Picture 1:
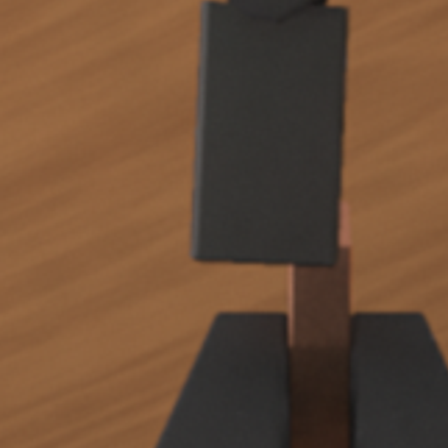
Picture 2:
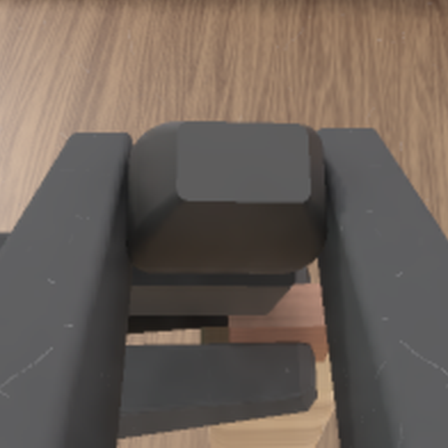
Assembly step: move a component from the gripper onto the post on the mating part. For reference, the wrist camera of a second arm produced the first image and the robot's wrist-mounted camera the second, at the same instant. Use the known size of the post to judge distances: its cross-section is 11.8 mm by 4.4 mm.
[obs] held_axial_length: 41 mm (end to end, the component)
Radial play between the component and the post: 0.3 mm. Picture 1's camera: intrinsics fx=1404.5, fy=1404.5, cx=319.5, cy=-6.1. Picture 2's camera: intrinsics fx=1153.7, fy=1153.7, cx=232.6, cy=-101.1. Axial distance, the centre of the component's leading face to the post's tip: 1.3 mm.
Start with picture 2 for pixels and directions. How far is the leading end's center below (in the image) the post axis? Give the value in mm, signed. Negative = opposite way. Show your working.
Leading end at (193, 271), post at (282, 305)
Gap along the axis ≈ 1.3 mm
Pushed straight on, it lands at (193, 274)
Its miss has a component of 31.2 px toward the top of the picture
Scale that way ≈ 9.44 px/mm
Offset = 31.2 / 9.44 = 3.3 mm
Answer: -3.3
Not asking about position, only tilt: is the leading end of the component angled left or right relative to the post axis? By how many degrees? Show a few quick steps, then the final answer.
Leading end at (193, 271)
30 mm back along its center line: (226, 198)
If it were straight, that would be at (183, 183)
The difference has a component of 42.6 px right
At about 11.58 px/mm, that's 42.6 / 11.58 = 3.7 mm
Its tail end leans asin(3.7 / 30) = 7° that way, so its leading end points left
Answer: Left, 7°
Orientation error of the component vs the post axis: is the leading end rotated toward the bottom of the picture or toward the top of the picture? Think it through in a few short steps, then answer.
Leading end at (193, 271)
30 mm back along its center line: (226, 198)
If it were straight, that would be at (183, 183)
The difference has a component of 14.3 px toward the bottom of the picture
At about 11.39 px/mm, that's 14.3 / 11.39 = 1.3 mm
Its tail end leans asin(1.3 / 30) = 2° that way, so its leading end points toward the top of the picture
Answer: Up
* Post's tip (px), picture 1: (319, 222)
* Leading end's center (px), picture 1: (268, 242)
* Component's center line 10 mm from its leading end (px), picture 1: (274, 94)
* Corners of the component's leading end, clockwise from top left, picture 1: (209, 220), (335, 226), (338, 269), (188, 262)
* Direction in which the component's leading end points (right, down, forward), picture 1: [-0.04, 1.00, -0.01]
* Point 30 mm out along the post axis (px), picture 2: (296, 226)
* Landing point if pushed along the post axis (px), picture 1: (268, 261)
